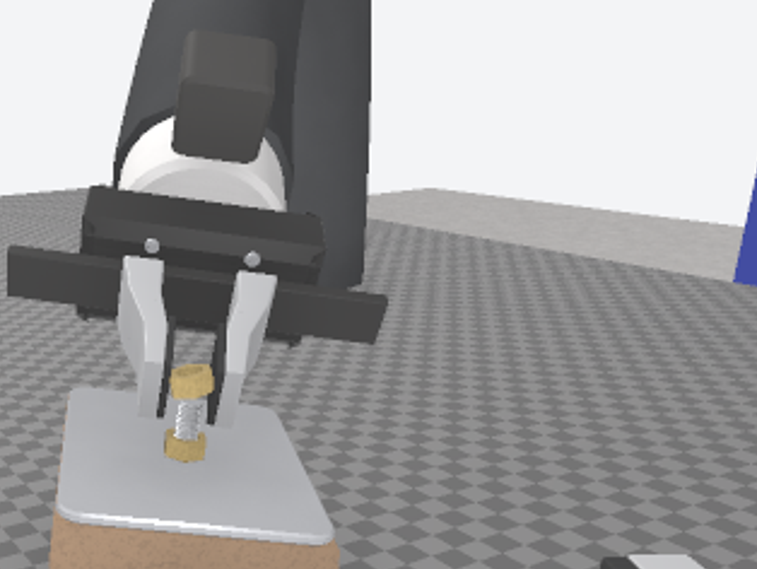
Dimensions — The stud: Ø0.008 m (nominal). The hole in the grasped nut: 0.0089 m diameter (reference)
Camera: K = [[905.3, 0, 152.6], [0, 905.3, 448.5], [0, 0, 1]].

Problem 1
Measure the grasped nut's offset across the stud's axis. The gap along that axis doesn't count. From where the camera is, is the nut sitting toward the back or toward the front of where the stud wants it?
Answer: front

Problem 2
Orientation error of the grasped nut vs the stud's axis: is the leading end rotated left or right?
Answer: Right

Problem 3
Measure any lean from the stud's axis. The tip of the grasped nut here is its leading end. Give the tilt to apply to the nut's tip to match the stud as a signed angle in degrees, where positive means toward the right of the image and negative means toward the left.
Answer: -17°
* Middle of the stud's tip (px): [191, 401]
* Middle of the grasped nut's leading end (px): [192, 391]
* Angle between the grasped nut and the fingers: 70°
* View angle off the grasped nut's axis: 72°
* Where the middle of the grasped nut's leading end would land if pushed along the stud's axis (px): [189, 414]
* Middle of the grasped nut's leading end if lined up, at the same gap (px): [194, 379]
